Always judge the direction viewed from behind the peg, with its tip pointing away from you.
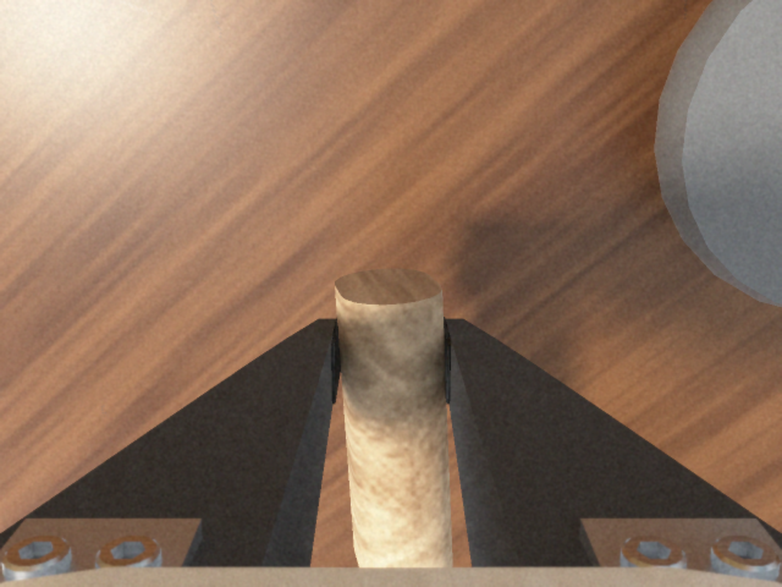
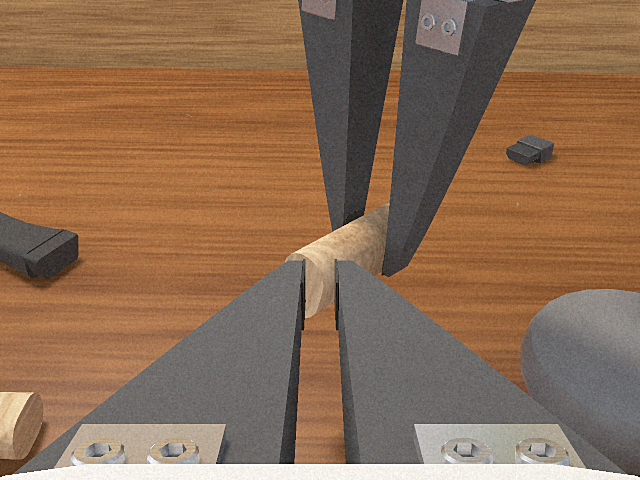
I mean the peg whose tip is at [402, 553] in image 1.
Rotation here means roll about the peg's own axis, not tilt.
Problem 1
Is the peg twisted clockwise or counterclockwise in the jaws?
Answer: Counterclockwise
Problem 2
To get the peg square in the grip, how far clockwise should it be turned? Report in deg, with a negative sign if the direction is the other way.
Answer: 12
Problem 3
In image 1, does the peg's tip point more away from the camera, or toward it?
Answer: Away
